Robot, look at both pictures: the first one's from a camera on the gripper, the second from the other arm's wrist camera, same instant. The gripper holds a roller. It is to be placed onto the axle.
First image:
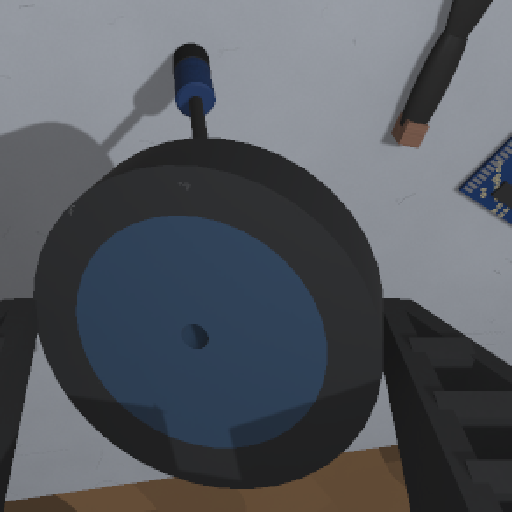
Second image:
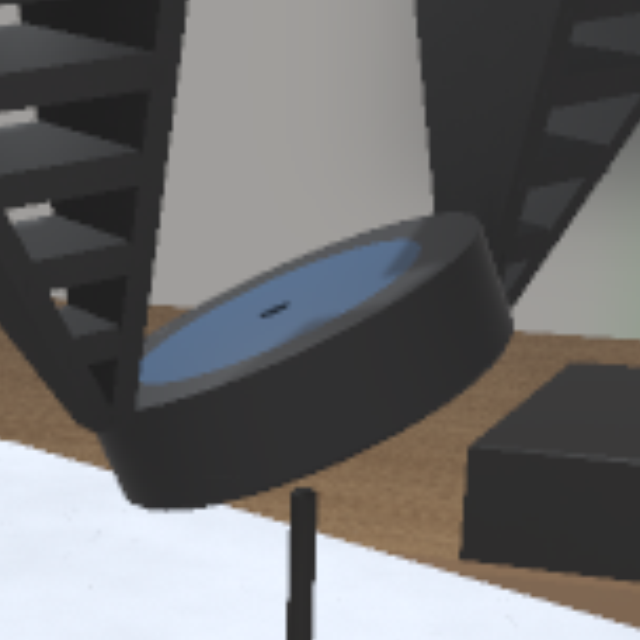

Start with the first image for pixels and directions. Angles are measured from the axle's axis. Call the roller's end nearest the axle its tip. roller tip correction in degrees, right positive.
-18
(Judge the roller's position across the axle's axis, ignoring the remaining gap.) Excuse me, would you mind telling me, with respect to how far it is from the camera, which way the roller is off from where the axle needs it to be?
Too far from the camera
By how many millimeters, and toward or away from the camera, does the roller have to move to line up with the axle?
1.4 mm toward the camera.
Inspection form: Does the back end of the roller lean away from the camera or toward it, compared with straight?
The back end leans 15° toward the camera.
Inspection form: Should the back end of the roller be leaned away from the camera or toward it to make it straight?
The back end should be leaned 15° away from the camera.
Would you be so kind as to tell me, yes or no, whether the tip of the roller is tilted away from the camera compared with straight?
Yes
